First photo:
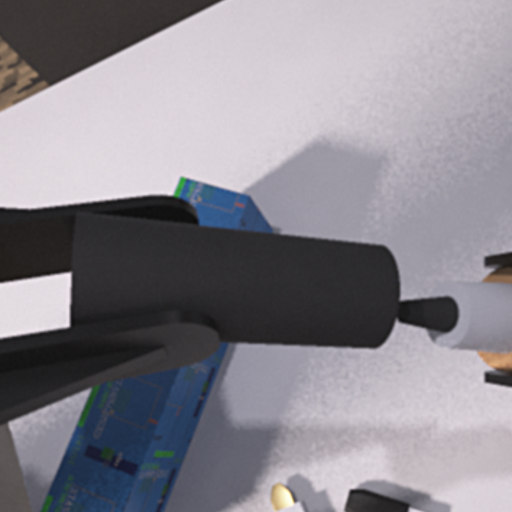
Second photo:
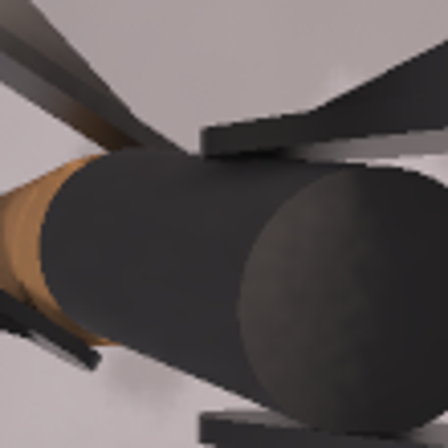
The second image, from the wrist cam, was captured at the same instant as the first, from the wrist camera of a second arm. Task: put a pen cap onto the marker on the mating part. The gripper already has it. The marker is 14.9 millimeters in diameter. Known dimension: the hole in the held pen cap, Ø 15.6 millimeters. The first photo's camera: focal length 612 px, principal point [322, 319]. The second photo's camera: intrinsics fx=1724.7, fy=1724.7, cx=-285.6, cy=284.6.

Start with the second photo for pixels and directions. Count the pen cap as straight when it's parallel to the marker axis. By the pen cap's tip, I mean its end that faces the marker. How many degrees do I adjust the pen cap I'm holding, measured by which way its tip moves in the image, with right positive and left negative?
8°

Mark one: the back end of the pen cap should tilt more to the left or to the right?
left

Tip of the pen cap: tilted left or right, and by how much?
Left by 8°

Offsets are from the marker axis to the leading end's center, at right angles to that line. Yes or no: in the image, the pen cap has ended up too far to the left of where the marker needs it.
Yes

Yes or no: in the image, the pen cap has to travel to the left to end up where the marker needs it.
No

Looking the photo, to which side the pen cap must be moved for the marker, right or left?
Right

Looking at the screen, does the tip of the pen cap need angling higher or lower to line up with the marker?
Lower
